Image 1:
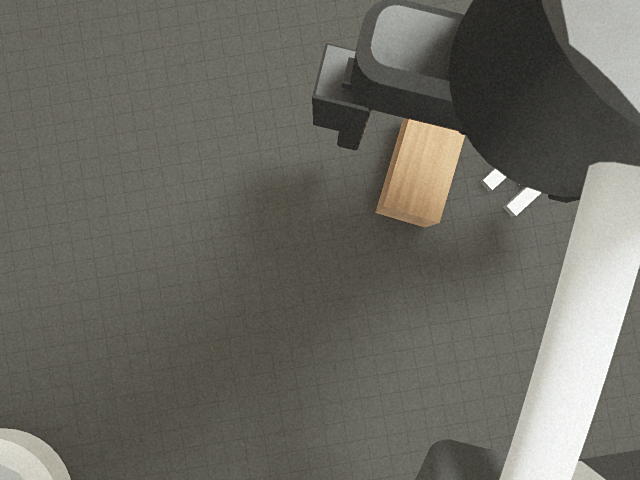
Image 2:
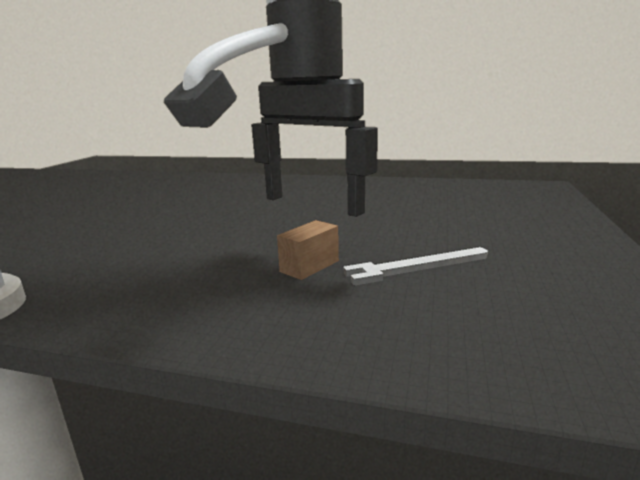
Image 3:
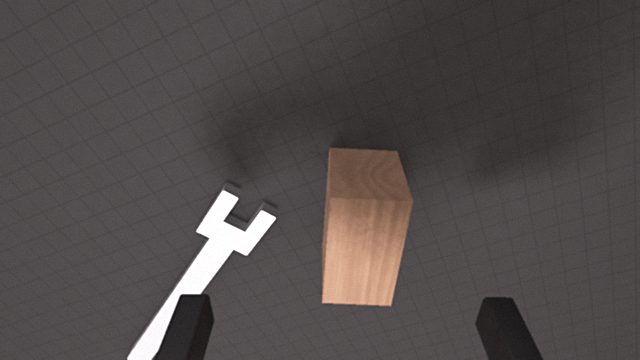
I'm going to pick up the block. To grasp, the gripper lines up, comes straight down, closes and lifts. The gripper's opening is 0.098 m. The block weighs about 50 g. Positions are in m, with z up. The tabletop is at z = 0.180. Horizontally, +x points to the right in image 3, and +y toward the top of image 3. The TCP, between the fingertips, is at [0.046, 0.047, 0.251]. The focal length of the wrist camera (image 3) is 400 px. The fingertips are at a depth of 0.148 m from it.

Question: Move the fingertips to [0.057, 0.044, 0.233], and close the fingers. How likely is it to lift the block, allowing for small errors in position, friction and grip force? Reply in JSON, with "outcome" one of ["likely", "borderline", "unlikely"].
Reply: {"outcome": "unlikely"}

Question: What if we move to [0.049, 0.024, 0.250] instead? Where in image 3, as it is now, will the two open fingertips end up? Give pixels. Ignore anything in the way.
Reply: [228, 341] and [471, 345]
